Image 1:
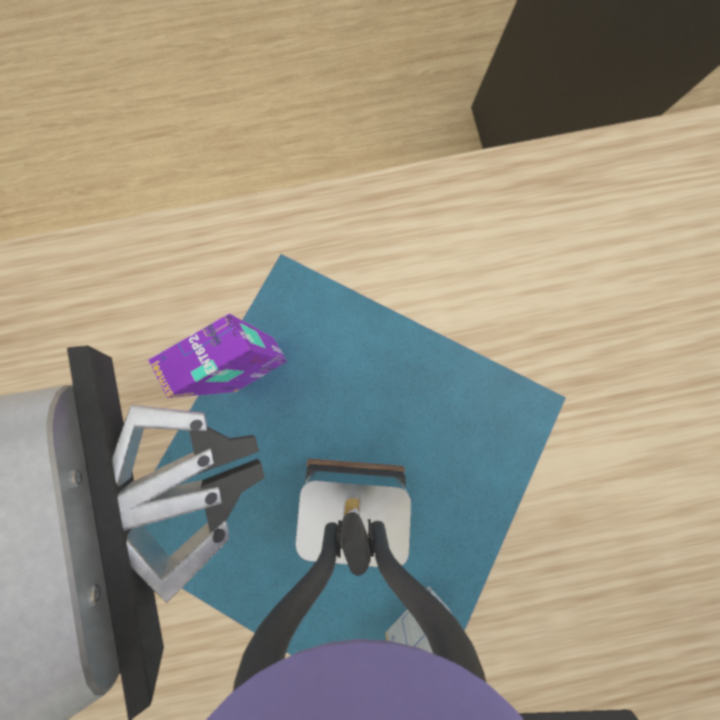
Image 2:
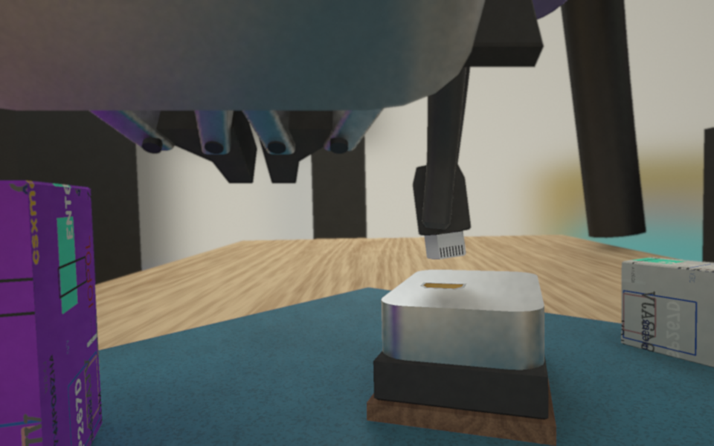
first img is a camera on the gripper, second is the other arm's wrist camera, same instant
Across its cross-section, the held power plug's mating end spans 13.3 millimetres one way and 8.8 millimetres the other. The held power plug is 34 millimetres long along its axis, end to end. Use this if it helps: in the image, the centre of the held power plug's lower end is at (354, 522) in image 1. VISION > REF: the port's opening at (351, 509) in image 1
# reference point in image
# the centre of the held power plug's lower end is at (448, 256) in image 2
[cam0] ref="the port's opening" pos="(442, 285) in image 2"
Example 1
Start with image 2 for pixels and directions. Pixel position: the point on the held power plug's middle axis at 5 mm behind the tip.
(446, 243)
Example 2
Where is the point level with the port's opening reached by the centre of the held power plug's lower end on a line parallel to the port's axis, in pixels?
(448, 285)
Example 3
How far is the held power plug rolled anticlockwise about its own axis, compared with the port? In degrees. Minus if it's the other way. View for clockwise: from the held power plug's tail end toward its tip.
28
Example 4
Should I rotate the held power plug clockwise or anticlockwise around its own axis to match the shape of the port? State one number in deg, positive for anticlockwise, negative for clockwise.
-28
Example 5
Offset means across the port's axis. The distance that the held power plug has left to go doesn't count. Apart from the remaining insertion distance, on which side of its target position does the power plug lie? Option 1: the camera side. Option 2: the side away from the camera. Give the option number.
2
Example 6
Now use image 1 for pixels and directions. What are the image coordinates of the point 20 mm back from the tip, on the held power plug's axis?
(355, 540)
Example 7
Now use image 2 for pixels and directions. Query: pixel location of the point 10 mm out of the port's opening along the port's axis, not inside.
(442, 258)
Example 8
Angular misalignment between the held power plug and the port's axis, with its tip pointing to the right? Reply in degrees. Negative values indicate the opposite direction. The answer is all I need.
6
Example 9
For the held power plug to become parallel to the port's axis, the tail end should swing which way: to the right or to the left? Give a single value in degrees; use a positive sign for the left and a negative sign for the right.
-6
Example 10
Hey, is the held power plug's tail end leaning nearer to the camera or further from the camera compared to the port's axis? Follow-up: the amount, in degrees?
Further, 1°
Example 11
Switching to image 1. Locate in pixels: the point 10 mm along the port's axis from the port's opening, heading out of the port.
(351, 518)
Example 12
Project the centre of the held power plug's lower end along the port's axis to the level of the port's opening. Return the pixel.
(354, 512)
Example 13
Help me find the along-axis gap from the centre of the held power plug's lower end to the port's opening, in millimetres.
10.4 mm
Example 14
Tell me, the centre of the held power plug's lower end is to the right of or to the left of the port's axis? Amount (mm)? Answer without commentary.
Right, 1.8 mm
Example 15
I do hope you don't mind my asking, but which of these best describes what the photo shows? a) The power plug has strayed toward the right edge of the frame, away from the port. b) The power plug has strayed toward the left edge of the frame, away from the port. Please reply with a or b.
a
